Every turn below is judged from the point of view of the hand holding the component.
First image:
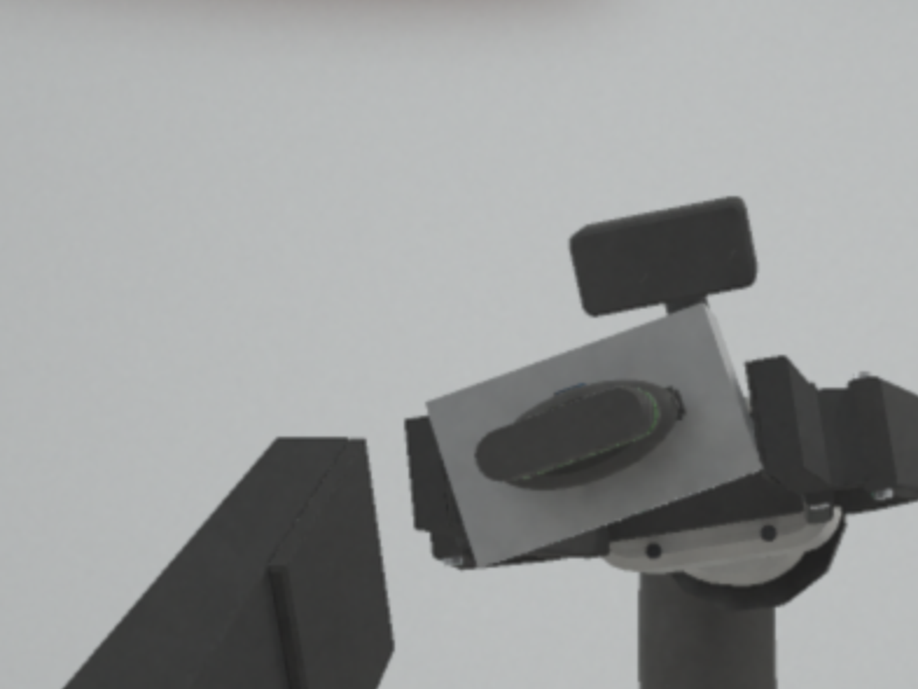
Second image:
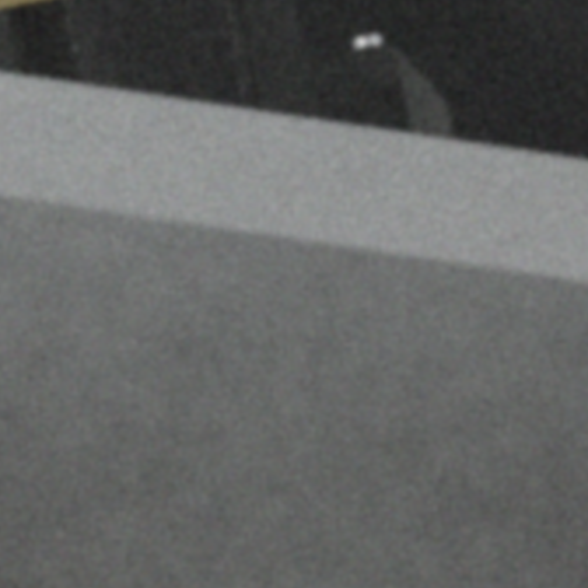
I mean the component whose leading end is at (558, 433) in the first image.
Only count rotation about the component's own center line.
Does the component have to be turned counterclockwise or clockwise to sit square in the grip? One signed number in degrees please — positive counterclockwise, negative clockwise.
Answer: 10
